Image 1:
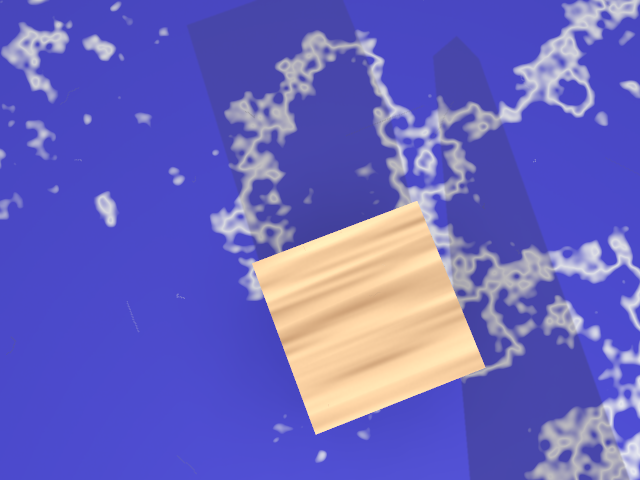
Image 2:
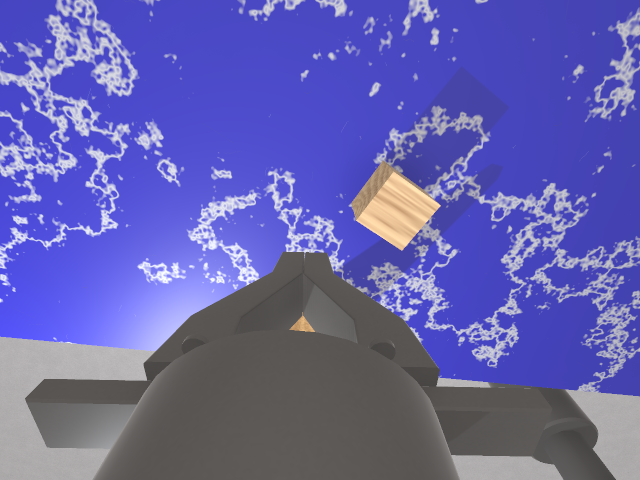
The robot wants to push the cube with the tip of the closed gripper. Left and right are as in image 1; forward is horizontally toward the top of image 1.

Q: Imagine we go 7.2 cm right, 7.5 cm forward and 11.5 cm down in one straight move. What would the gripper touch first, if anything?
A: Nothing
